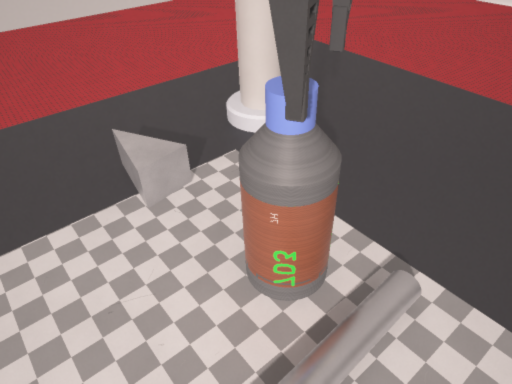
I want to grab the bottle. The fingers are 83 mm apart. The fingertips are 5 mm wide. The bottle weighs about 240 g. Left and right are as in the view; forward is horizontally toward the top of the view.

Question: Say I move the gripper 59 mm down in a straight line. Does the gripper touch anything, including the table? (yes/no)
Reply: no
